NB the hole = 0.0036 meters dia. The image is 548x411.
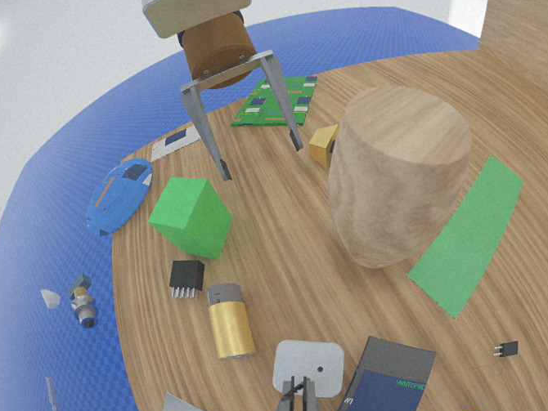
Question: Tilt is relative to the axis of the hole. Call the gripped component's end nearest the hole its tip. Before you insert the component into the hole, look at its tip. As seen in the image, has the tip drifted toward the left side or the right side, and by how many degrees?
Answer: The right side, 4 degrees
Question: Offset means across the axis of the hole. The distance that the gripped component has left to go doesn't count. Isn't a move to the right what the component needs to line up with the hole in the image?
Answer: Yes
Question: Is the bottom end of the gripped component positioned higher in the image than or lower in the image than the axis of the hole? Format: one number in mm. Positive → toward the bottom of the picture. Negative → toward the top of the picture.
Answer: 6.3
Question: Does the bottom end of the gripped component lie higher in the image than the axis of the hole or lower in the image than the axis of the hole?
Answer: Lower
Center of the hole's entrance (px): [320, 369]
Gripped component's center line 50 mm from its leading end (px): [288, 396]
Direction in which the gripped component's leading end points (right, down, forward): [0.17, 0.56, 0.81]
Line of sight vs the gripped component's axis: 13°
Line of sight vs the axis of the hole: 7°
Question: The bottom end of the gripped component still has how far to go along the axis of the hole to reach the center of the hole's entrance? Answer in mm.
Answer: Can't tell exactly when looking along the axis: about 0 to 8 mm. A side view would settle it.
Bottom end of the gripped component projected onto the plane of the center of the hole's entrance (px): [308, 378]
